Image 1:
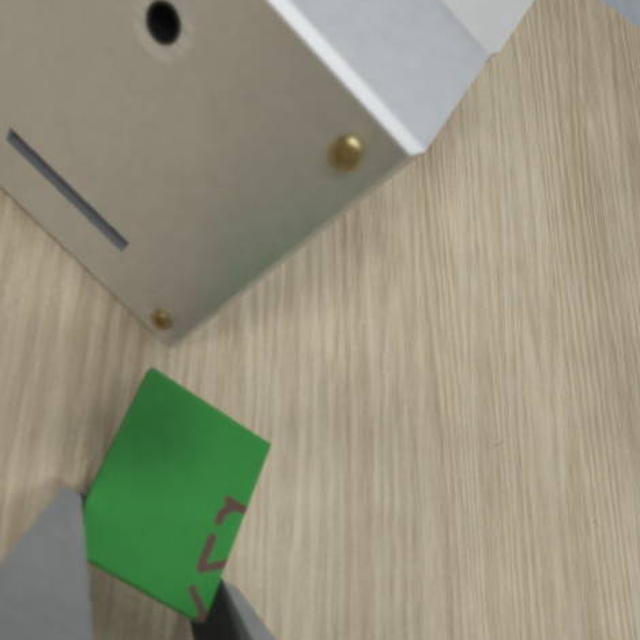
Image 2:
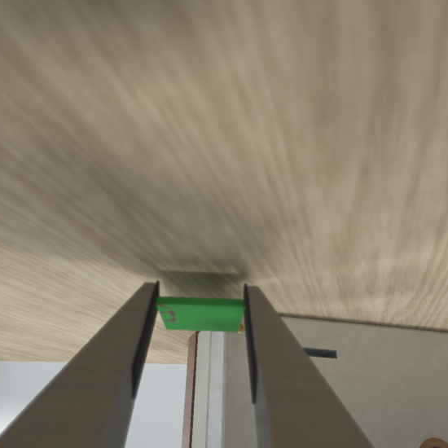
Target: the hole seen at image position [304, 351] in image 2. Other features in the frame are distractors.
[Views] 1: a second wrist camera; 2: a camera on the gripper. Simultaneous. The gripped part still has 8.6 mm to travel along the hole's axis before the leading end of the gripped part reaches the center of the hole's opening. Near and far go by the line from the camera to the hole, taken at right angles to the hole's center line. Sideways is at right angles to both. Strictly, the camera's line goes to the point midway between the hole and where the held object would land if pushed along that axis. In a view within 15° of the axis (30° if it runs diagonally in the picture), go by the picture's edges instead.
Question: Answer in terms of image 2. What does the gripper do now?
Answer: Swing the gripped part's rear end 7° toward the bottom of the picture and 10° away from the viewer, pivoting on its leading end. Shift the gripped part 22 mm toward the bottom of the picture and 33 mm away from the viewer. Then push it straight in.
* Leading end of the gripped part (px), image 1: (210, 407)
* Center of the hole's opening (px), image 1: (67, 191)
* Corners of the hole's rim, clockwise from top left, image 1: (10, 127), (129, 243), (121, 252), (5, 139)
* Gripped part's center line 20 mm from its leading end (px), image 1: (164, 514)
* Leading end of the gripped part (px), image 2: (202, 327)
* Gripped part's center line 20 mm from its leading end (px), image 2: (201, 312)
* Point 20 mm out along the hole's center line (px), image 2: (329, 343)
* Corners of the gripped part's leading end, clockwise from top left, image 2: (167, 323), (238, 325), (238, 332), (166, 329)
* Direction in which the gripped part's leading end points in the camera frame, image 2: [0.01, 0.58, 0.82]
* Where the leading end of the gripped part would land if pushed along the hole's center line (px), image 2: (197, 332)
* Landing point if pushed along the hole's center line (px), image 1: (235, 372)
